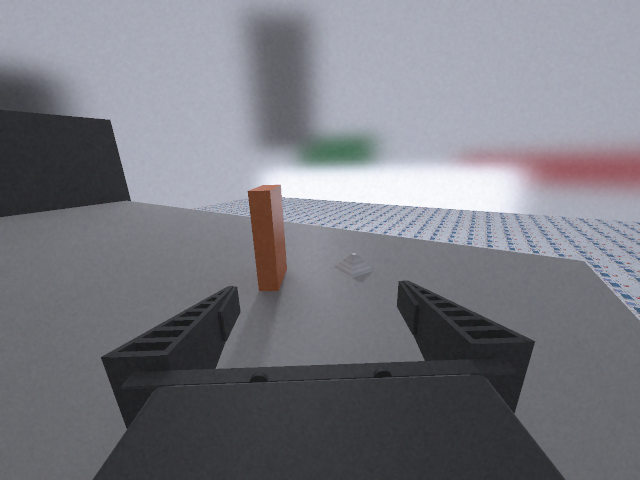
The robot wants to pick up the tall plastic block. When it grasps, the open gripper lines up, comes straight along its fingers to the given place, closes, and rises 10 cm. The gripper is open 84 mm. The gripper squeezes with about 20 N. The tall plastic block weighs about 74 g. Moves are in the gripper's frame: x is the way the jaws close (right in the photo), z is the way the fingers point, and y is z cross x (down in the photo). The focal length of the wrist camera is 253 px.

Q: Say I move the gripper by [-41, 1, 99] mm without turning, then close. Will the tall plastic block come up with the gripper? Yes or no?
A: Yes

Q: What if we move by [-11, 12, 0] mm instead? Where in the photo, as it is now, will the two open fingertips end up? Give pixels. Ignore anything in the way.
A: [221, 319] and [375, 314]

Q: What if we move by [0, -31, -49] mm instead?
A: [182, 292] and [452, 283]
